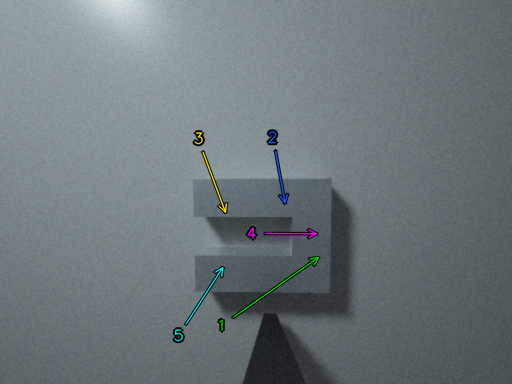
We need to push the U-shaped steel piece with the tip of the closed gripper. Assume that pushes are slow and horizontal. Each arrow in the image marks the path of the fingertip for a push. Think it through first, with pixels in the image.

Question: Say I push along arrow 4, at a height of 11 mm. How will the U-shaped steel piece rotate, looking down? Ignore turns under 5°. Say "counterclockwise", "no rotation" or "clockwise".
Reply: Center of mass: (267, 232)
Path: (265, 233) to (316, 233)
The line of the push goes through the center of mass.
That leaves almost no lever to turn it.
Answer: no rotation
